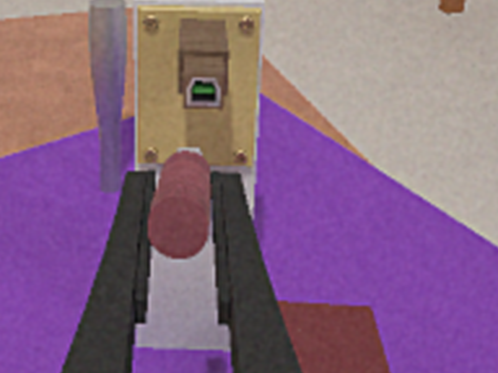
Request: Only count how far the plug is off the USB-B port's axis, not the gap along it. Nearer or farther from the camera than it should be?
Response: farther

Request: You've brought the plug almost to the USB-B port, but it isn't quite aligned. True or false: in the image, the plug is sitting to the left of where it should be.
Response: True

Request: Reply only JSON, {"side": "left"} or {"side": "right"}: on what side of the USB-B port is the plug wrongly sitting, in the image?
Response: {"side": "left"}

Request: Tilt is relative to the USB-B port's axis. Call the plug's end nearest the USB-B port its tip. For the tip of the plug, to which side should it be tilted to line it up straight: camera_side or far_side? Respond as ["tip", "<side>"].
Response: ["tip", "camera_side"]

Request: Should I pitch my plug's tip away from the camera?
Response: No.

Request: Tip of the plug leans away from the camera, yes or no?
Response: Yes

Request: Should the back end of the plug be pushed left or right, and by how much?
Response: Right, 2°

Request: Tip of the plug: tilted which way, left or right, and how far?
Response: 2° to the right
